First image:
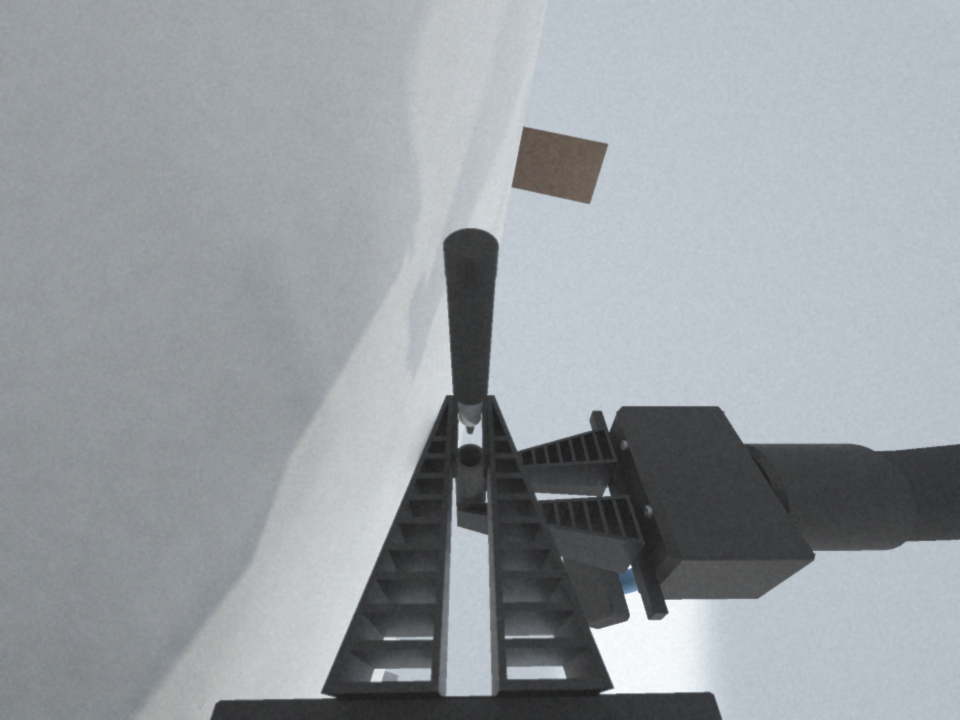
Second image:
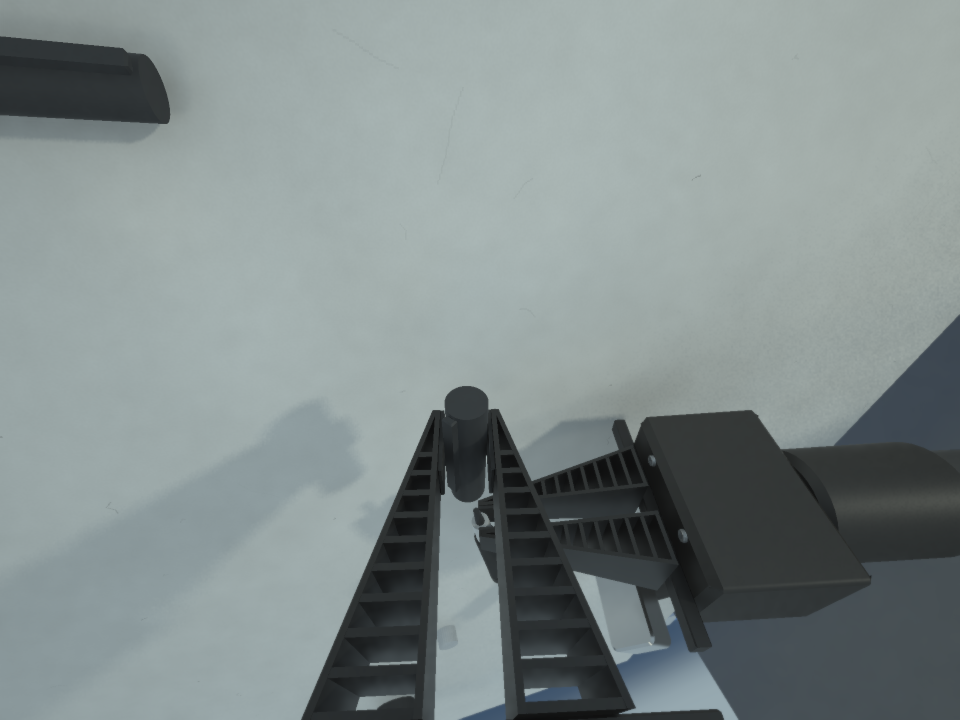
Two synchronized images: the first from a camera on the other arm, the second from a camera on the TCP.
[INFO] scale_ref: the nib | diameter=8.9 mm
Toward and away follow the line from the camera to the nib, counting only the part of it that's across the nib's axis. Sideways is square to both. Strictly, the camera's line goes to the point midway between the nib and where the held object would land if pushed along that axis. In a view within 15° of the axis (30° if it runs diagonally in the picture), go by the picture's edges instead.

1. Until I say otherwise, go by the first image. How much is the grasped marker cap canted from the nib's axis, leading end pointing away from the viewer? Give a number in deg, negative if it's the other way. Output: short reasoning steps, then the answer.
Leading end at (470, 456)
30 mm back along its center line: (469, 493)
If it were straight, that would be at (470, 482)
The difference has a component of 11.0 px toward the viewer
At about 2.06 px/mm, that's 11.0 / 2.06 = 5.3 mm
Its rear end leans asin(5.3 / 30) = 10° that way, so its leading end points away from the viewer
Answer: 10
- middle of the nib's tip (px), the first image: (470, 431)
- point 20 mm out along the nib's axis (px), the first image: (470, 453)
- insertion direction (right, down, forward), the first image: [0.02, -0.62, -0.79]
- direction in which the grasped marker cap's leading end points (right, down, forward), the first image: [0.02, -0.75, -0.66]
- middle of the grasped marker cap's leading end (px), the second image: (467, 486)
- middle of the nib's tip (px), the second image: (475, 510)
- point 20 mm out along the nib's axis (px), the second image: (467, 488)
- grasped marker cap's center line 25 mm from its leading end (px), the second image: (467, 451)
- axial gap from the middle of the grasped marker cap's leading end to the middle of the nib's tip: 21.7 mm
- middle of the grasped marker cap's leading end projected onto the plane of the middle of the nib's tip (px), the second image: (477, 510)
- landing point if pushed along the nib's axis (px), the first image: (470, 432)
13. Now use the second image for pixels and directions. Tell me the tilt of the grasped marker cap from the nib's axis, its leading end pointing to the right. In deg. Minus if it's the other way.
-10
